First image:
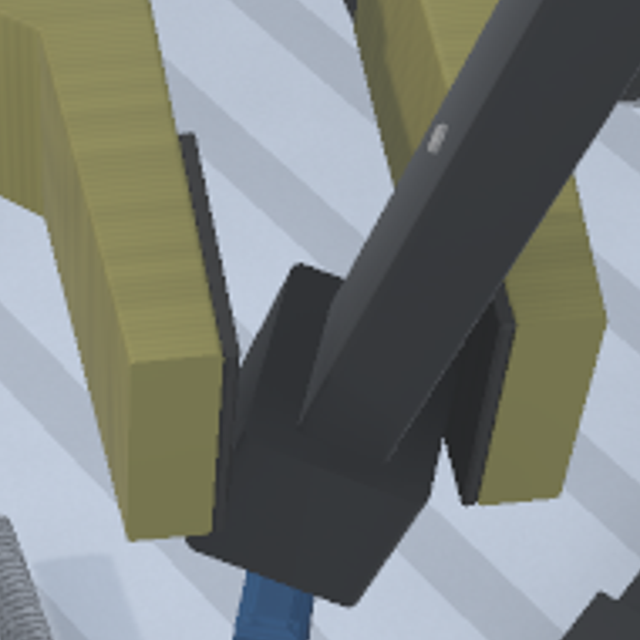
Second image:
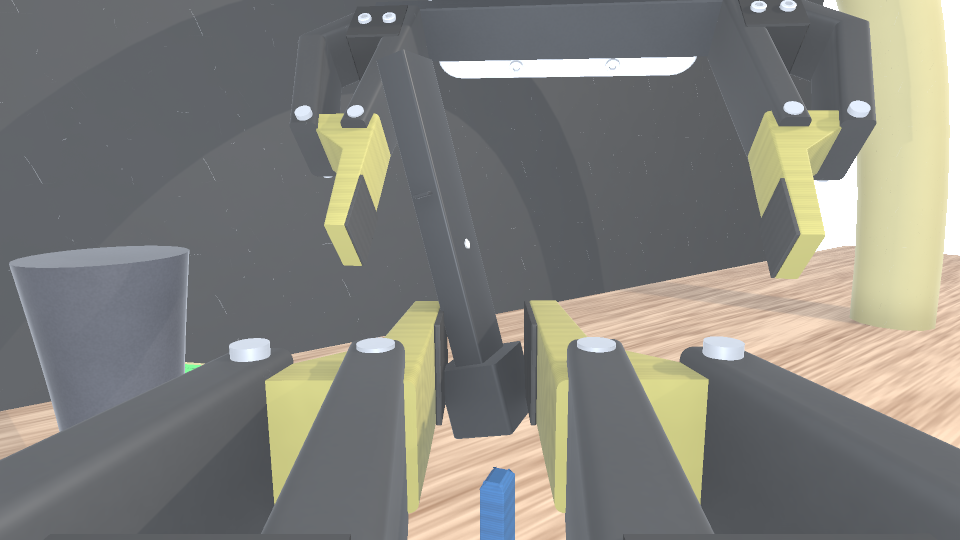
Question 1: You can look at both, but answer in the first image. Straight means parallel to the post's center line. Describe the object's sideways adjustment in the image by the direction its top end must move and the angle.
Left, 15°

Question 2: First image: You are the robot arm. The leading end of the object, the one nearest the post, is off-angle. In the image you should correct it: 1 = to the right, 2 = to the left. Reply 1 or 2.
1

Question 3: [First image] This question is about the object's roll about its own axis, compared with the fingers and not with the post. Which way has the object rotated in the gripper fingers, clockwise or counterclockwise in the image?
Clockwise

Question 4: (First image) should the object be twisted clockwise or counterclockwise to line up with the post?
counterclockwise
